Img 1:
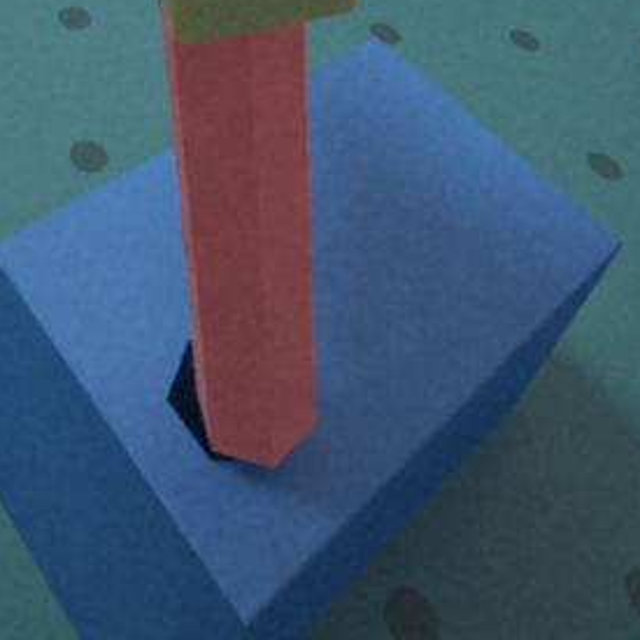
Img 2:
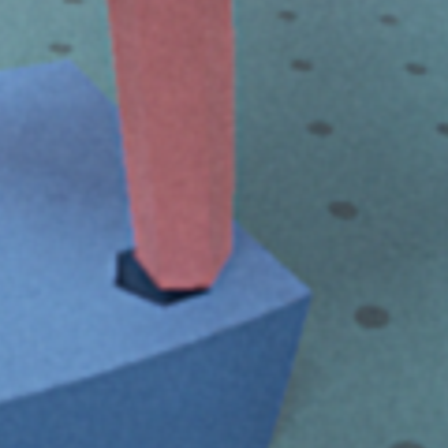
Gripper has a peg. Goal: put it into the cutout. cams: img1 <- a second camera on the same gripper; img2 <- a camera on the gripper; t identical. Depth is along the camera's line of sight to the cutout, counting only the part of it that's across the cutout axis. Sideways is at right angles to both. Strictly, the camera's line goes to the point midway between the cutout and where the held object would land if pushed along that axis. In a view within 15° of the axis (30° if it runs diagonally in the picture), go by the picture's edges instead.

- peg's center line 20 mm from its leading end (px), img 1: [245, 255]
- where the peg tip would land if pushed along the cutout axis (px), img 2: [183, 266]
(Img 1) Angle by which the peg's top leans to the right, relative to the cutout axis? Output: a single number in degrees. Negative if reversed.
-17
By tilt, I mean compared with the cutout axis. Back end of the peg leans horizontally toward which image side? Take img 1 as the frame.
Left
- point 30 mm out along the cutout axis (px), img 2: [190, 54]
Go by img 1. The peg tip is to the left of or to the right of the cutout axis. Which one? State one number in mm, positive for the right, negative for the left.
2.5
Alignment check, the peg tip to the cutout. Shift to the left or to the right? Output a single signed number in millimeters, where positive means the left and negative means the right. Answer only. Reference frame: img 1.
2.5
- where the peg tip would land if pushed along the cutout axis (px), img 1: [251, 421]
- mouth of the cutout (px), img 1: [231, 396]
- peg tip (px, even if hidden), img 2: [184, 256]
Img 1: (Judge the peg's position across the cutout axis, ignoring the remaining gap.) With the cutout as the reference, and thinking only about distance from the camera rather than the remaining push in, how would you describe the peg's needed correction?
Further from the camera
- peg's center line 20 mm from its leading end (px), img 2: [178, 149]
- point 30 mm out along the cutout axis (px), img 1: [319, 186]
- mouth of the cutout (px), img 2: [162, 272]
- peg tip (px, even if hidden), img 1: [255, 412]
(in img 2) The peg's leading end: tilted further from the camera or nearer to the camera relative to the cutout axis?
further
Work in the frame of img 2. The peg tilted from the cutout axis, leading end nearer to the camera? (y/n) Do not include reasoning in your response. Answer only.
no
